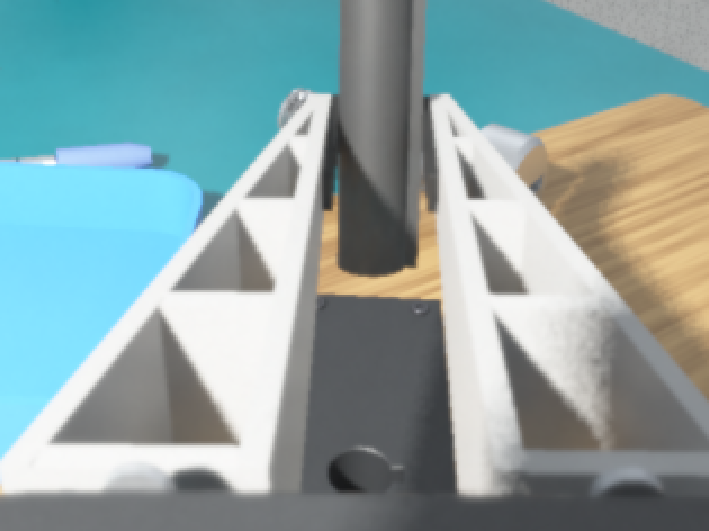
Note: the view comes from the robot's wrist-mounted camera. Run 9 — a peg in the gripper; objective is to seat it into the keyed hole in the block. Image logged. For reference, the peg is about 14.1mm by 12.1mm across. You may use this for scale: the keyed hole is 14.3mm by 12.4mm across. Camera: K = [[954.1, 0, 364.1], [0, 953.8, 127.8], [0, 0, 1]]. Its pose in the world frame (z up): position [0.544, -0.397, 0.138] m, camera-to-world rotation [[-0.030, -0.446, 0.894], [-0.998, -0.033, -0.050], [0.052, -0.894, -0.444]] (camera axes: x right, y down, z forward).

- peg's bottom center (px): (371, 264)
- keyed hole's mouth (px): (360, 472)
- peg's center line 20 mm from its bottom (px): (373, 153)
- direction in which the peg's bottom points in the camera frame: [-0.02, 0.97, 0.23]
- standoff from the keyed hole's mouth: 45.5 mm
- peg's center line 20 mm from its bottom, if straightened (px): (378, 163)
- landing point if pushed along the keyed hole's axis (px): (358, 456)
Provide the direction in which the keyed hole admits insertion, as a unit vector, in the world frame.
[0.00, 0.00, -1.00]
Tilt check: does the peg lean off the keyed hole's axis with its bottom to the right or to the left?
right
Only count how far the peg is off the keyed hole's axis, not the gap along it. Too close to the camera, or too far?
Too far.
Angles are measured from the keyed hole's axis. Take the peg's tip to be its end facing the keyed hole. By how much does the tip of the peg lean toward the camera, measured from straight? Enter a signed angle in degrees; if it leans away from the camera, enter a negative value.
12.9°
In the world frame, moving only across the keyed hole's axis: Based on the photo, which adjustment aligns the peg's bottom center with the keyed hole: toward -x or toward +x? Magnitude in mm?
4.0 mm -x
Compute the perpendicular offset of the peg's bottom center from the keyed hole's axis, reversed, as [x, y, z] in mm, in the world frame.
[-4.0, -0.2, 0.0]
